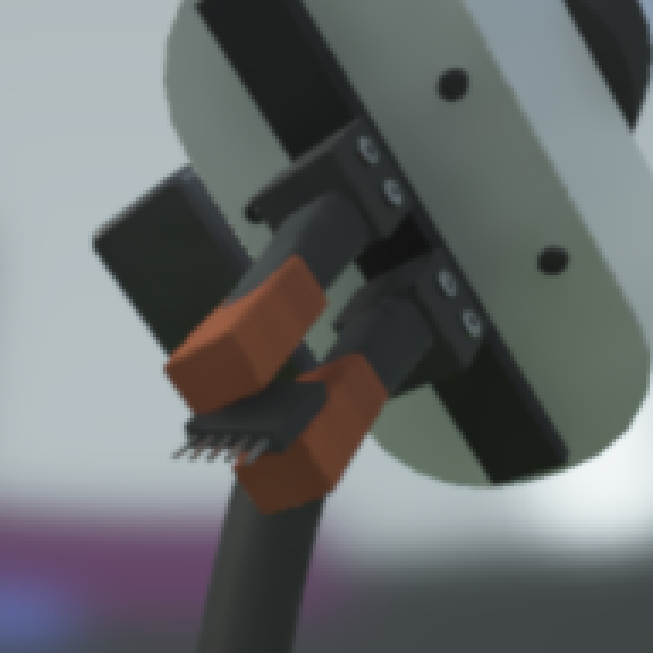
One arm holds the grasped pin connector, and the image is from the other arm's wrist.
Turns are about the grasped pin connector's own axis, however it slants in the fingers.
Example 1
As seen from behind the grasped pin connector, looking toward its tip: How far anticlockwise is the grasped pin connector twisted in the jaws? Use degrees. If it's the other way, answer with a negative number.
23
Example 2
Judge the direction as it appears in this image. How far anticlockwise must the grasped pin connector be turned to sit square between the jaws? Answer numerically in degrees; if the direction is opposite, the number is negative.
23
